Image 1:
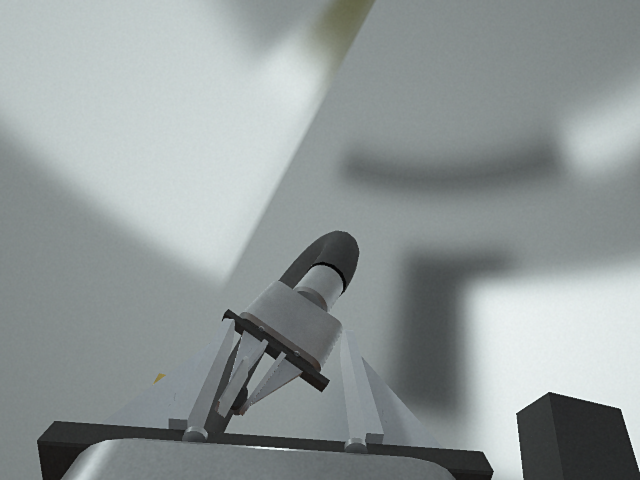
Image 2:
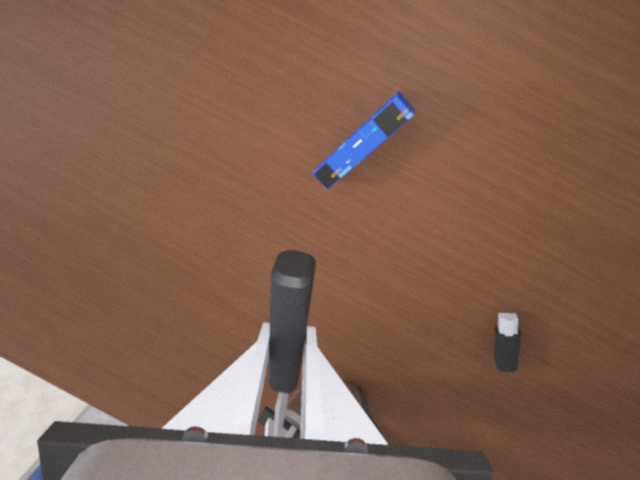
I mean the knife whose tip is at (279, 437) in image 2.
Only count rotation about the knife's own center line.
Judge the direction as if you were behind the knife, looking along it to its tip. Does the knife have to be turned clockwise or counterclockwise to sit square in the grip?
Counterclockwise
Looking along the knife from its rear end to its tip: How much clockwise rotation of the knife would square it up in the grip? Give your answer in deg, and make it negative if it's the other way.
-7
